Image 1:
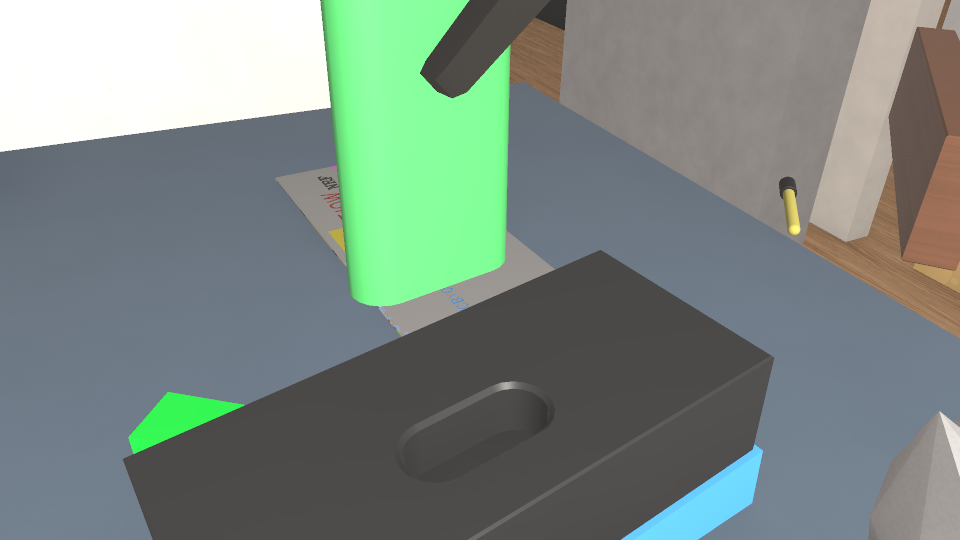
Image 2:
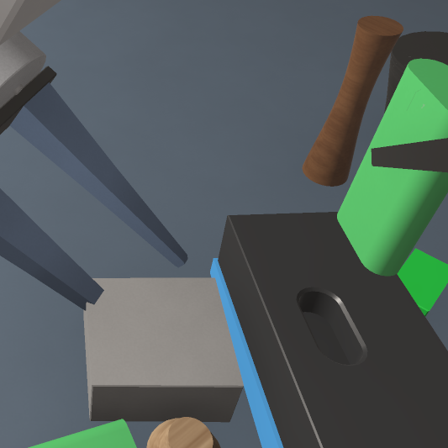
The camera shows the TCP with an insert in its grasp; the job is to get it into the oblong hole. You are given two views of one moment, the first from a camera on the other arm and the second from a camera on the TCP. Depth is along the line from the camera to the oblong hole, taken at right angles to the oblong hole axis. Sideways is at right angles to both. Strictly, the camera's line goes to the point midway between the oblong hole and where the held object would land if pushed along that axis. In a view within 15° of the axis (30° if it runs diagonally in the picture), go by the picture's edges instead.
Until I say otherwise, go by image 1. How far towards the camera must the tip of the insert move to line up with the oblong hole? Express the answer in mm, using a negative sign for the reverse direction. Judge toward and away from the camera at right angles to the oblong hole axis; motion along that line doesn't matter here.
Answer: 1.3

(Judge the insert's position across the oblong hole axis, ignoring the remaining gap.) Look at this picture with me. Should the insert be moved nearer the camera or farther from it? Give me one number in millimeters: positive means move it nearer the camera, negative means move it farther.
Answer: +1.3 mm

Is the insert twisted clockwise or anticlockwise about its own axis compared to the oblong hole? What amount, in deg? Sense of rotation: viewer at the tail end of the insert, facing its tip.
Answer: anticlockwise, 1 deg

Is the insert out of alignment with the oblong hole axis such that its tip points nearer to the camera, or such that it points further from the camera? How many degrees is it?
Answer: nearer, 4 deg

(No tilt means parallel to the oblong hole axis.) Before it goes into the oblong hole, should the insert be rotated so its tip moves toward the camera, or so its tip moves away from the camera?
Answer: It should be rotated so its tip moves away from the camera.

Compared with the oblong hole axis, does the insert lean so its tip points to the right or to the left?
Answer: left

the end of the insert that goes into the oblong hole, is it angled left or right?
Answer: left
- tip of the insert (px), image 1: (430, 271)
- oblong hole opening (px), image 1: (477, 428)
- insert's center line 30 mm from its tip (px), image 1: (423, 82)
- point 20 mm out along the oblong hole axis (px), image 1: (471, 343)
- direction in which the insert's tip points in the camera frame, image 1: [0.00, 0.87, 0.50]
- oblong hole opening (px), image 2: (330, 323)
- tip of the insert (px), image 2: (367, 240)
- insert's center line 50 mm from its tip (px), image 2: (439, 107)
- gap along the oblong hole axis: 33.9 mm
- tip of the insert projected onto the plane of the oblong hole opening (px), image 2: (337, 312)
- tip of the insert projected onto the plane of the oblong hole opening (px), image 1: (444, 426)

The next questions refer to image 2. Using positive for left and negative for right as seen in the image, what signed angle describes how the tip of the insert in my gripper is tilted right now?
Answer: 4°

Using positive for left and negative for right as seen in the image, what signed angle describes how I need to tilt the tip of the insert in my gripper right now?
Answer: -4°
